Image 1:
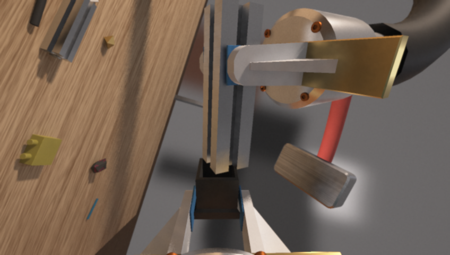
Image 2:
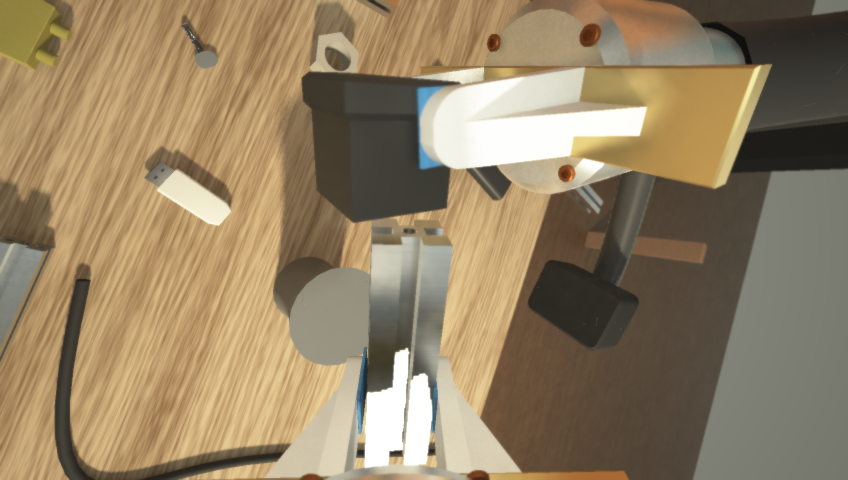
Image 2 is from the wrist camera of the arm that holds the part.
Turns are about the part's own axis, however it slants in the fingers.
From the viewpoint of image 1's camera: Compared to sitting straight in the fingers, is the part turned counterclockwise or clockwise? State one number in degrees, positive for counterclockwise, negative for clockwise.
-5.2

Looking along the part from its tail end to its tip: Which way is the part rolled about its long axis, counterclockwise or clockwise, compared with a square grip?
Clockwise

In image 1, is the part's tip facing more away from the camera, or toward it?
Away
